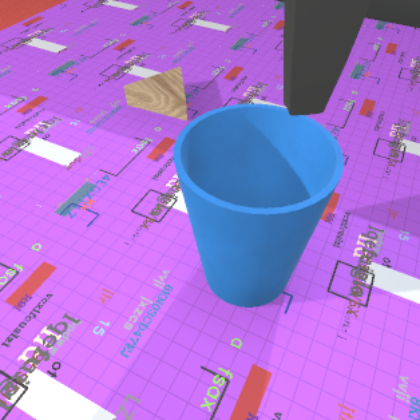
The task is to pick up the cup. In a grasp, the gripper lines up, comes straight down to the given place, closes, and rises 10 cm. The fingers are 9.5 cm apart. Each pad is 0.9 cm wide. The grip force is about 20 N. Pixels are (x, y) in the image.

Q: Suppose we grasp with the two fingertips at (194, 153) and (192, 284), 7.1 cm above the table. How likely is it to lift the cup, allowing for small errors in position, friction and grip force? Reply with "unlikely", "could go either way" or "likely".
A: could go either way
